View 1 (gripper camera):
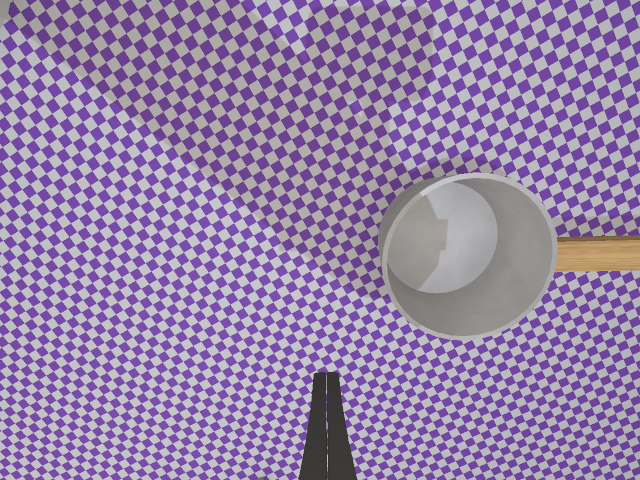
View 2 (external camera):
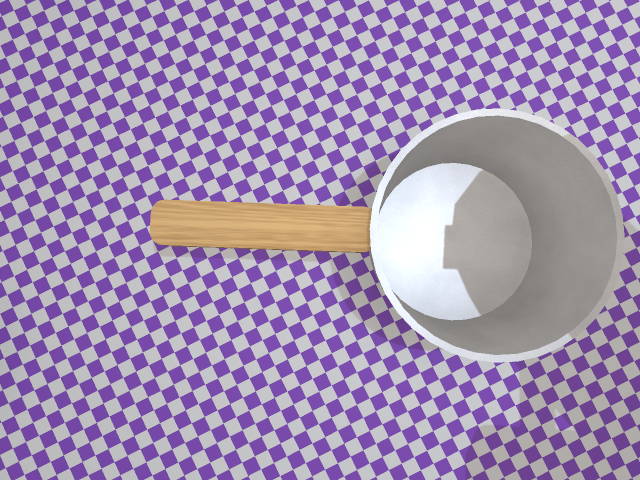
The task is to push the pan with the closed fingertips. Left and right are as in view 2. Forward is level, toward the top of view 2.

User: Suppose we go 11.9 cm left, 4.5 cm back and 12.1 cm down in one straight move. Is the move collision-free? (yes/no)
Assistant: yes
